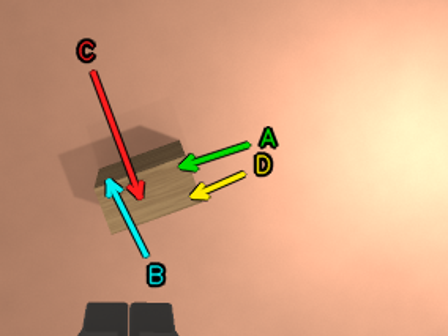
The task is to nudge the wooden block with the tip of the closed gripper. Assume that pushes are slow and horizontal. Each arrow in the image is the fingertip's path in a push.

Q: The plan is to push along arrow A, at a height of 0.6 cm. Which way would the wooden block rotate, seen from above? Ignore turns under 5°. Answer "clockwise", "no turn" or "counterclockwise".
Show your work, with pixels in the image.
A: The push goes from (247, 145) to (181, 166).
In the image, it goes mostly left.
The center of mass is at (147, 184). Projected to the push's height, it's at (147, 178).
The push's line passes through the center of mass.
Pushing left, through the center of mass, slides it with almost no turn.
Answer: no turn
